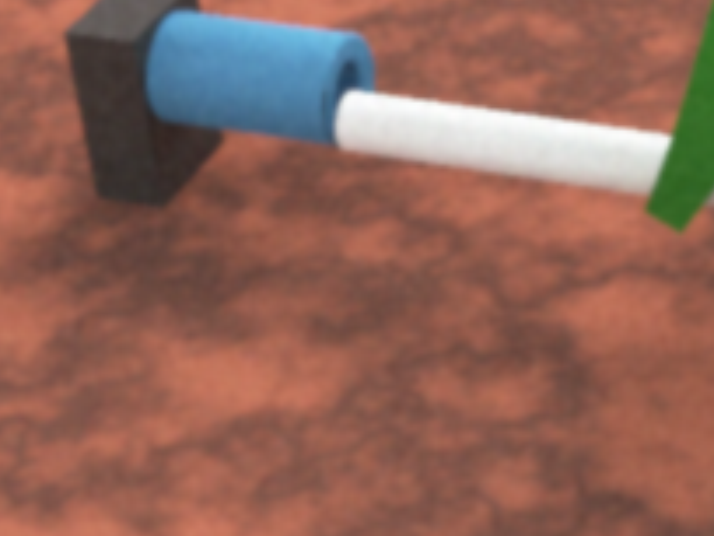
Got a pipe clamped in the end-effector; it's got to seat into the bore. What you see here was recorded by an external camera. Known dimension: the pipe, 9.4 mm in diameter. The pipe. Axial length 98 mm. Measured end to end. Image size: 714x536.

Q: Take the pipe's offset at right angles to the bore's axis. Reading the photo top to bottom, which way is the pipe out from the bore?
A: Toward the bottom
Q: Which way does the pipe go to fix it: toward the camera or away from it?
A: Away from the camera, 5 mm.
